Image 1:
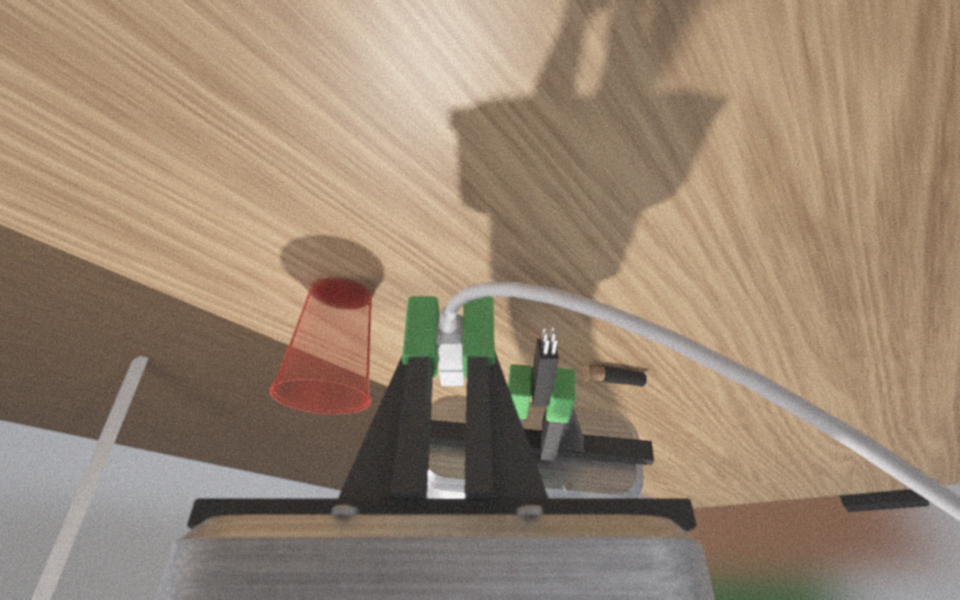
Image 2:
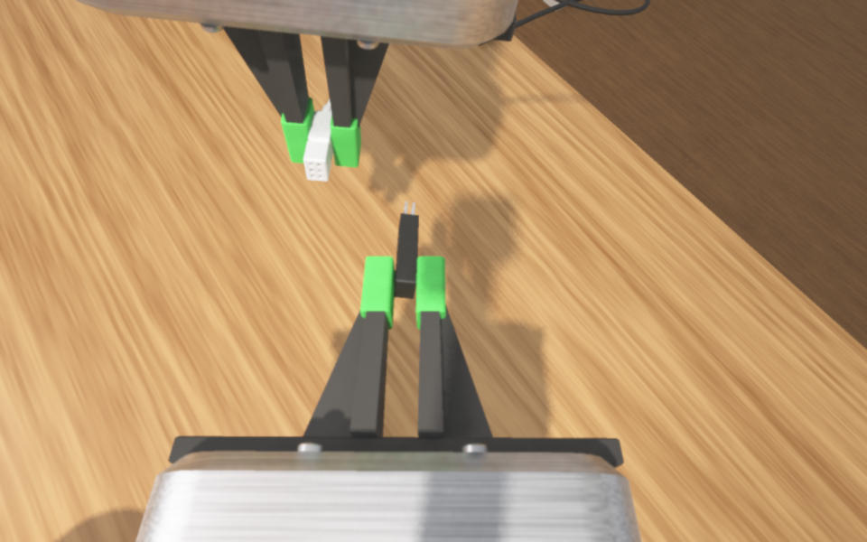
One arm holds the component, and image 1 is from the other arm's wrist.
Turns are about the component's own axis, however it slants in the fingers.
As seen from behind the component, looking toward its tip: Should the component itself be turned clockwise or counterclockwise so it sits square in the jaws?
counterclockwise
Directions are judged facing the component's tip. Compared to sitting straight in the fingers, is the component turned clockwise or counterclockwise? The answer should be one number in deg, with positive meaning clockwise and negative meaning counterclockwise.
-9
